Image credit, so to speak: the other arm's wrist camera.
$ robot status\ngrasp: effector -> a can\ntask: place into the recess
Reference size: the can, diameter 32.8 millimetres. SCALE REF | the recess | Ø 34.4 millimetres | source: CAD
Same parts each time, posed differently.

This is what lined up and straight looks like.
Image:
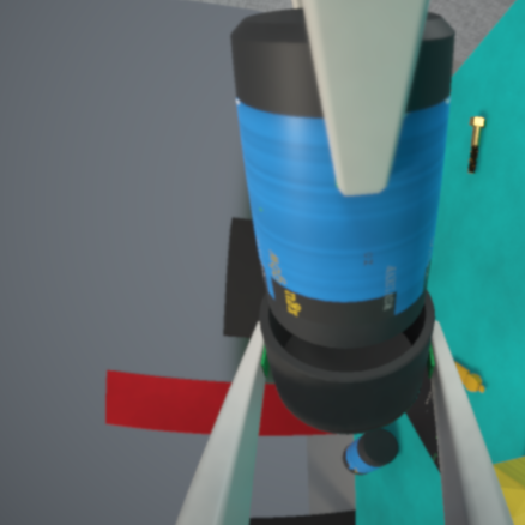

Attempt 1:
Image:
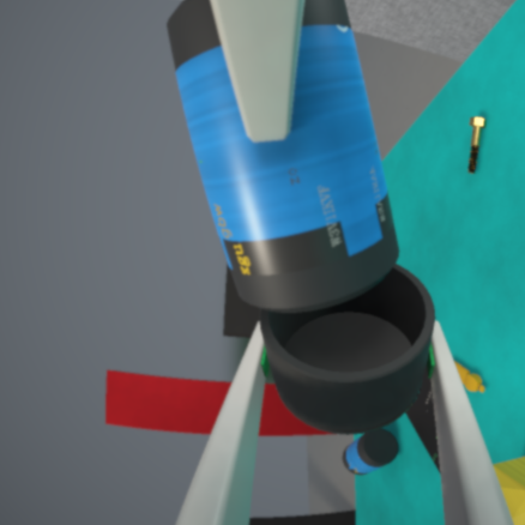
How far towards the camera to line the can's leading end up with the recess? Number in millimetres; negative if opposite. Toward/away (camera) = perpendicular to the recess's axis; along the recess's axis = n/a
-0.9
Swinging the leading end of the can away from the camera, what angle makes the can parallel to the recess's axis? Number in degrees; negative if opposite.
19
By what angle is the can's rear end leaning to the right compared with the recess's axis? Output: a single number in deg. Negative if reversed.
-11
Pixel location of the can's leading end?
[319, 275]
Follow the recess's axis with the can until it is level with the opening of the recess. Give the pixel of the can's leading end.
[322, 311]

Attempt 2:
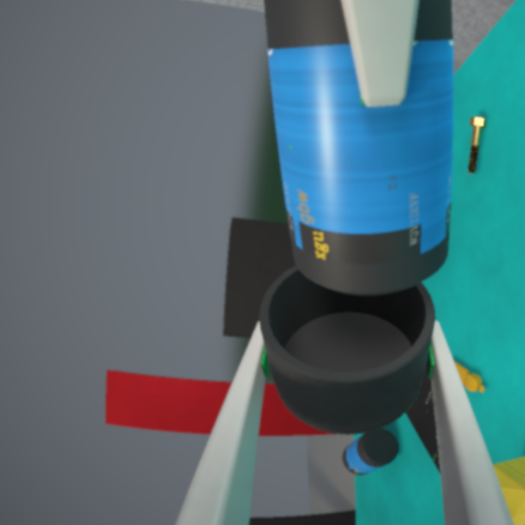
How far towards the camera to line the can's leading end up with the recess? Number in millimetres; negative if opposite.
6.4
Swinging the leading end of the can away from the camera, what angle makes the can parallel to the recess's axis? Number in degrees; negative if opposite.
8
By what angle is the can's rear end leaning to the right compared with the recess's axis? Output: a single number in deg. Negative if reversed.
-3
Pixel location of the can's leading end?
[371, 254]
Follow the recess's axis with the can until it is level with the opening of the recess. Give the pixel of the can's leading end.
[370, 287]

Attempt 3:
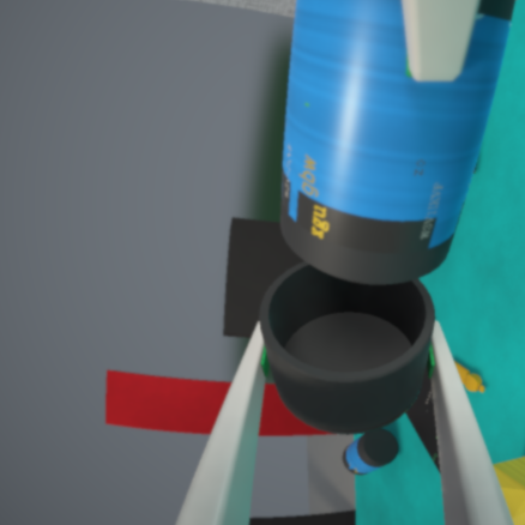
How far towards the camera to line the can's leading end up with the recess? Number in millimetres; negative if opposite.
2.3
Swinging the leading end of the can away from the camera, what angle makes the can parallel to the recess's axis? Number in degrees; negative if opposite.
2
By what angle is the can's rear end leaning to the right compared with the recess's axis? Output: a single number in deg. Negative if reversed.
8
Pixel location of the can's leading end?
[365, 234]
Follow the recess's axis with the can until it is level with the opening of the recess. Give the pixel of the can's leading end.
[364, 299]

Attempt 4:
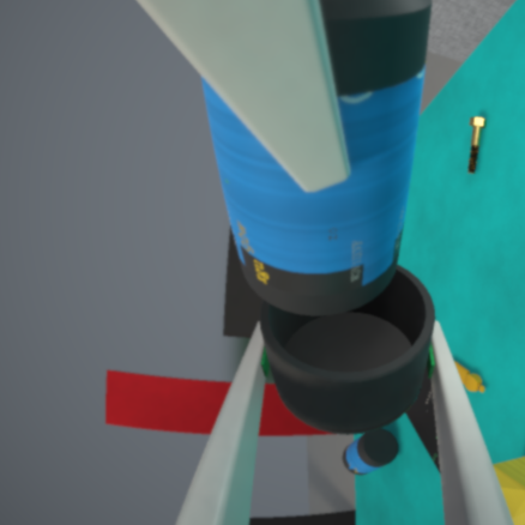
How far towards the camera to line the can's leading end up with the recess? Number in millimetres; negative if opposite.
5.3
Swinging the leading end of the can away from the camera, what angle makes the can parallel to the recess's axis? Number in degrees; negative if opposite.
-9
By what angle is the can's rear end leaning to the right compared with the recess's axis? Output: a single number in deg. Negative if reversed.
1
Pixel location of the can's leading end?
[319, 256]
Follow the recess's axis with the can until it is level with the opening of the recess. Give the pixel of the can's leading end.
[322, 291]

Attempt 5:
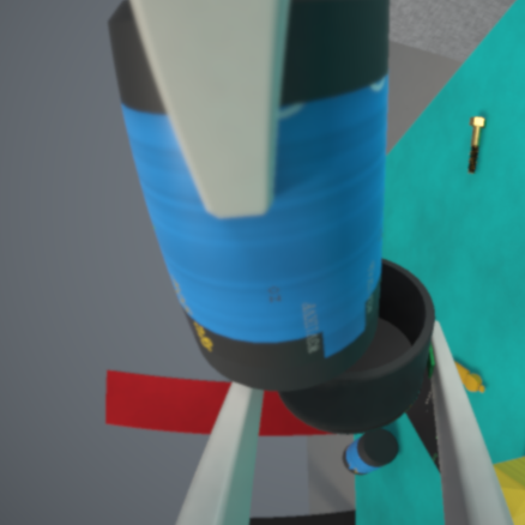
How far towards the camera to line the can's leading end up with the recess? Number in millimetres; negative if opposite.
-11.3
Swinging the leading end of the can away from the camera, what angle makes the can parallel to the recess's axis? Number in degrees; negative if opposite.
0
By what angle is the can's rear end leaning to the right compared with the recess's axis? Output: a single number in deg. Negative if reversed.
0
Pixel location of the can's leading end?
[285, 320]
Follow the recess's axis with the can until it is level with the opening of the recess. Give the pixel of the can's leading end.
[292, 352]

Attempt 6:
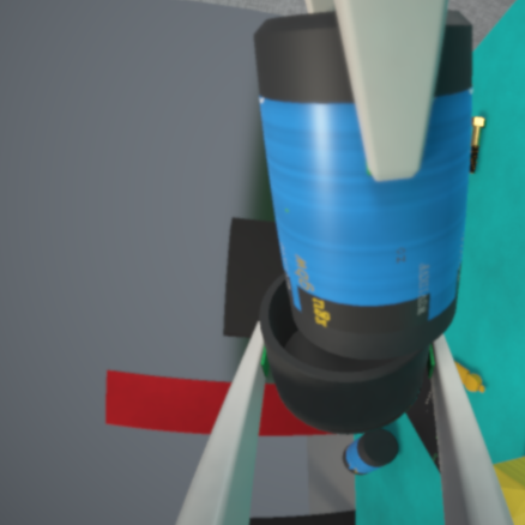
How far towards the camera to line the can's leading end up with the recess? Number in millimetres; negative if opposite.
-4.3
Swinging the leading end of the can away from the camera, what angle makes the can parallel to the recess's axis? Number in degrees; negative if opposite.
6
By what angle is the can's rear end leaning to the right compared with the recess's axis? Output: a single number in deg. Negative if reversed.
-3
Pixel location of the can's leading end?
[374, 306]
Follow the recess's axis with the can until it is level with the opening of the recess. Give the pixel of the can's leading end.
[373, 322]
